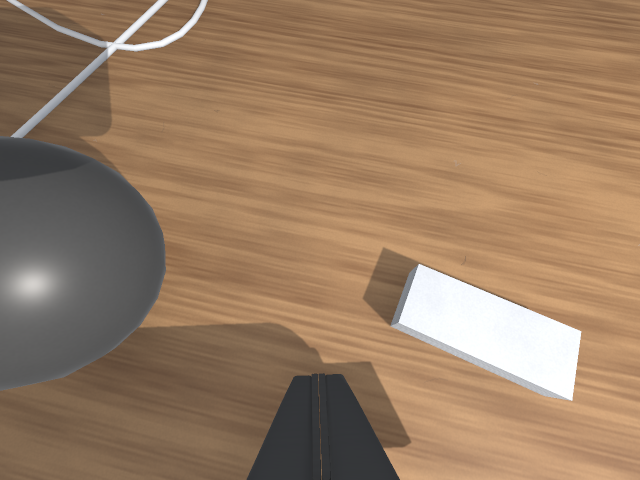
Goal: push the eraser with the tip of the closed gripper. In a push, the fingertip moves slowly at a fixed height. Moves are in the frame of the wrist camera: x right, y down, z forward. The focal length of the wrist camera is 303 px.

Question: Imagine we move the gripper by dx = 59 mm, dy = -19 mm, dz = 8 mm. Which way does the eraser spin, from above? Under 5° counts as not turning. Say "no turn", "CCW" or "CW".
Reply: CW
